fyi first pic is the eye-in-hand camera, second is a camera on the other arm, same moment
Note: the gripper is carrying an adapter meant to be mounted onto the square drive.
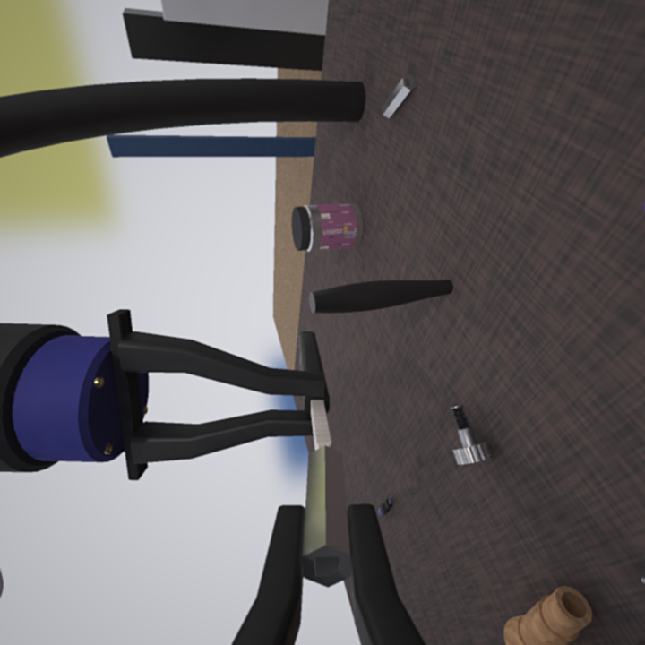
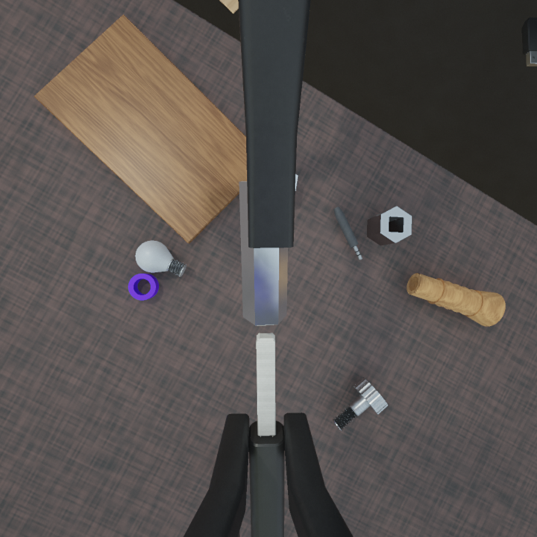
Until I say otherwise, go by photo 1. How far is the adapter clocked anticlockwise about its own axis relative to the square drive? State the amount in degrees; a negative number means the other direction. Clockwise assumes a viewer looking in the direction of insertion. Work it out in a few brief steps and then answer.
Across its leading end, its midline runs from (309, 462) to (342, 460)
Matched to the square drive, that would run from (309, 460) to (342, 461)
So it's rolled about 5° anticlockwise
=> +5
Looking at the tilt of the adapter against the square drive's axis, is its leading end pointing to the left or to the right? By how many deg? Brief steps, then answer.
Leading end at (325, 461)
30 mm back along its center line: (326, 524)
If it were straight, that would be at (335, 524)
The difference has a component of 8.8 px to the left
At about 3.28 px/mm, that's 8.8 / 3.28 = 2.7 mm
Its tail end leans asin(2.7 / 30) = 5° that way, so its leading end points to the right
=> right, 5°
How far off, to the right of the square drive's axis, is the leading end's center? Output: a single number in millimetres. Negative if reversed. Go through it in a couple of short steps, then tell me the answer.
Leading end at (325, 461), square drive at (324, 450)
Gap along the axis ≈ 6.9 mm
Pushed straight on, it lands at (324, 450)
Its miss has a component of 0.1 px to the right
Scale that way ≈ 2.48 px/mm
Offset = 0.1 / 2.48 = 0.0 mm
=> 0.0
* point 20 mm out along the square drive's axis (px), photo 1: (329, 485)
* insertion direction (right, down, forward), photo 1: [-0.09, -0.27, 0.96]
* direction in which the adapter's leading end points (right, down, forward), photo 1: [0.00, -0.28, 0.96]
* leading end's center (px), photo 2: (265, 316)
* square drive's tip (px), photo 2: (265, 335)
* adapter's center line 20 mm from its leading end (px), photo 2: (264, 259)
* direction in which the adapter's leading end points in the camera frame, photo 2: [0.00, 0.96, 0.29]
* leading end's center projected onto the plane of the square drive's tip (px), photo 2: (265, 335)
